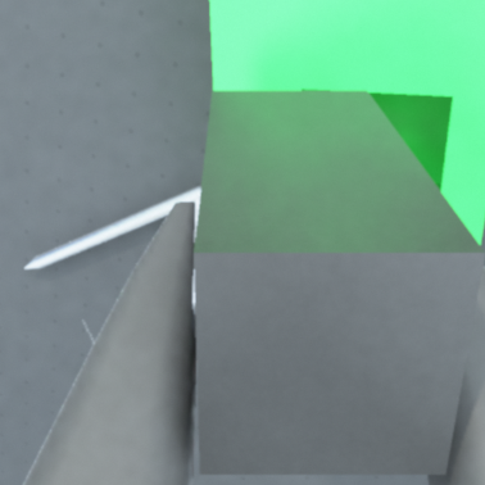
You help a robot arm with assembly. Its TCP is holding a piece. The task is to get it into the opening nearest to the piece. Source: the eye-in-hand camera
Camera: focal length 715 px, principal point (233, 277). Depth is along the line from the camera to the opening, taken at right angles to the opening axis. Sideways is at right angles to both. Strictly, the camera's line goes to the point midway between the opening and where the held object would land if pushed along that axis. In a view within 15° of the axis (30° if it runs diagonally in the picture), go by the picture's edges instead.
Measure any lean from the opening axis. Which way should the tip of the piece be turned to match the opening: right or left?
Right

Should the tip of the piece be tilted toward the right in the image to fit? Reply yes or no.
yes

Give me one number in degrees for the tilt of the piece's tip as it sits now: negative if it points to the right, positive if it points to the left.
+14°

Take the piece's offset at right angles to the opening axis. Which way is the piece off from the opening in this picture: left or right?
left

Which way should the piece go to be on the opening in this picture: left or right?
right

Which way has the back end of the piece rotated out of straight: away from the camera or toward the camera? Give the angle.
Toward the camera, 9°

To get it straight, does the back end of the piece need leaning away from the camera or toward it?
Away from the camera

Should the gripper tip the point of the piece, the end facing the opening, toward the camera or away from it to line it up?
Toward the camera
